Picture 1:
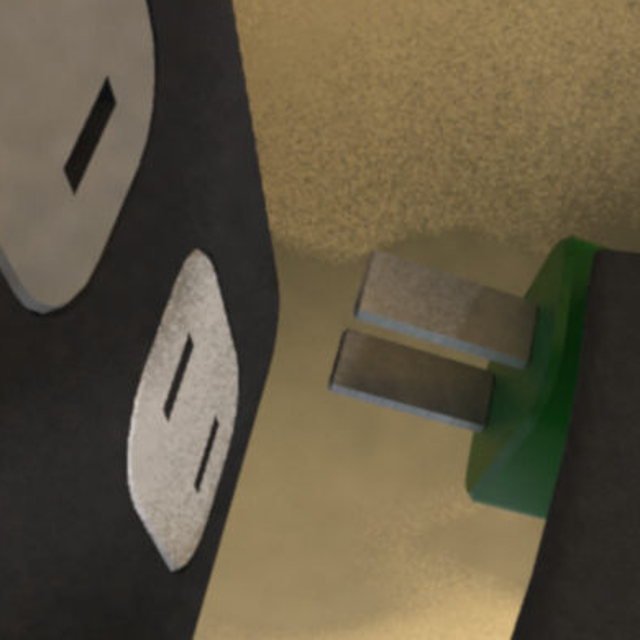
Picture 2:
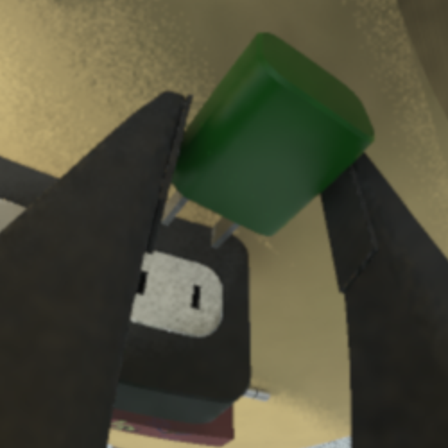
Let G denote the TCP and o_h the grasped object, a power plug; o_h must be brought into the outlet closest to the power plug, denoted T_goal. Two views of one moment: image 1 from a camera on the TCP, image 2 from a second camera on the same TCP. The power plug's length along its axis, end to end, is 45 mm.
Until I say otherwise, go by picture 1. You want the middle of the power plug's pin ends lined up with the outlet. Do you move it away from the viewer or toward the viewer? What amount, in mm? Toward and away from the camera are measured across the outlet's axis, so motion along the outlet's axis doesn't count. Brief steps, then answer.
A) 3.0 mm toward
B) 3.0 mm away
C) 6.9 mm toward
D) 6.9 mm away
Picture 1: tip at (347, 322), outlet at (193, 418)
Picture 2: tip at (190, 227), outlet at (169, 290)
Let g be the gap along the axis, d the offset away from picture 1's camera, and s the offset downward in picture 1
s ≈ -9.8 mm
In picture 1 it looks 10.9 mm out along the axis: 0.97 g + 0.26 d + 0.02 s = 10.9
In picture 2 it looks -1.8 mm across the axis (right is positive): 0.72 d + 0.69 s = -1.8
Solving: g = 9.6 mm, d = 6.9 mm
Answer: C
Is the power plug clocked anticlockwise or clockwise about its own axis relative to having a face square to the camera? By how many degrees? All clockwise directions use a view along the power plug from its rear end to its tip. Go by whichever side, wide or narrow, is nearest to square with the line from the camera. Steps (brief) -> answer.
Across its tip, its midline runs from (339, 352) to (355, 294)
Square to the camera, that would run from (337, 357) to (357, 288)
So it's rolled about 34° clockwise
Answer: Clockwise, 34°
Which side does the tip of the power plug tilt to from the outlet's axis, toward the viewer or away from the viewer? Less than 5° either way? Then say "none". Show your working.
If it were straight, the power plug would be seen about 82° from end-on
It's seen about 92° from end-on
Its rear end leans 92 - 82 = 10° away from the viewer, so its tip points toward the viewer
Answer: Toward
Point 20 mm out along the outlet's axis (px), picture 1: (447, 454)
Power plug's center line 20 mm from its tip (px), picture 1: (559, 386)
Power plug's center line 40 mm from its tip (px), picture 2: (301, 102)
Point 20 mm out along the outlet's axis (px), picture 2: (195, 235)
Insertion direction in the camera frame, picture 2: [-0.41, 0.76, 0.50]
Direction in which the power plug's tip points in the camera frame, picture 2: [-0.59, 0.66, 0.45]
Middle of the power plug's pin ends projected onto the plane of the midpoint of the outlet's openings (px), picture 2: (179, 251)
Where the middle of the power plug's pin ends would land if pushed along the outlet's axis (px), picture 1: (234, 304)
